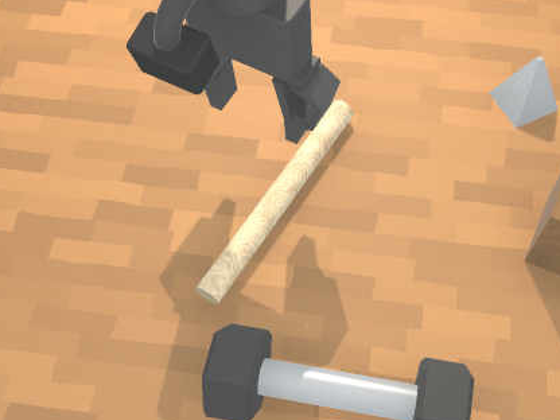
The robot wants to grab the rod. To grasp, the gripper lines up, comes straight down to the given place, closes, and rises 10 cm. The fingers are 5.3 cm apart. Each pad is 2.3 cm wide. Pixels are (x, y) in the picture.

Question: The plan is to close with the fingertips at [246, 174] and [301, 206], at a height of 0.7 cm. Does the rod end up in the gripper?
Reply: Yes.
